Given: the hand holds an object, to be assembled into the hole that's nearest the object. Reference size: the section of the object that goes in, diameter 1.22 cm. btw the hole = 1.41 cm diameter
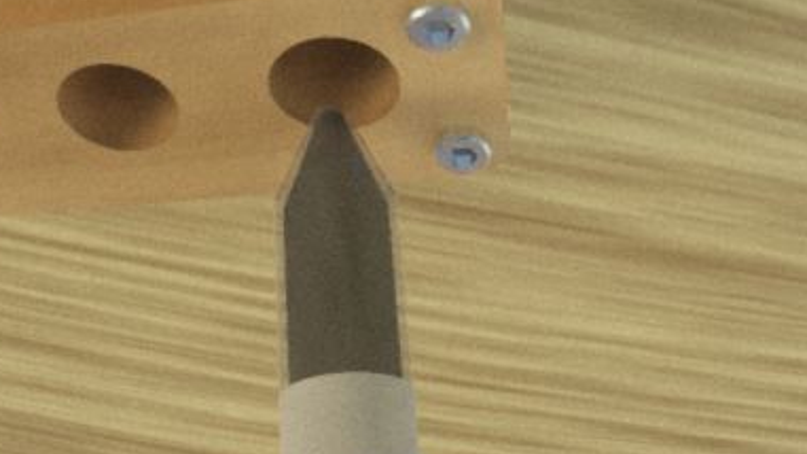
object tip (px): (330, 111)
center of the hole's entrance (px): (334, 85)
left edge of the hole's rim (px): (267, 80)
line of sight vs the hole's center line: 46 degrees
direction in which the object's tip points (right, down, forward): [-0.07, -0.83, 0.56]
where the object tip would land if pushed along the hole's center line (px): (332, 88)
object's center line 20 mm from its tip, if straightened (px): (318, 269)
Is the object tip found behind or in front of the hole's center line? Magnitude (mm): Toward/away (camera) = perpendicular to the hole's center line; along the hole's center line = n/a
0.4 mm behind
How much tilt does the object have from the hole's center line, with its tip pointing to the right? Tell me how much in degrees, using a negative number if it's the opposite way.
-6
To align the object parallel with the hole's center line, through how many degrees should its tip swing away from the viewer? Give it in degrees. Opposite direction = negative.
9
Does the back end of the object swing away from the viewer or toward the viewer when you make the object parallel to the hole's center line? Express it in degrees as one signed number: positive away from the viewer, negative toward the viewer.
-9
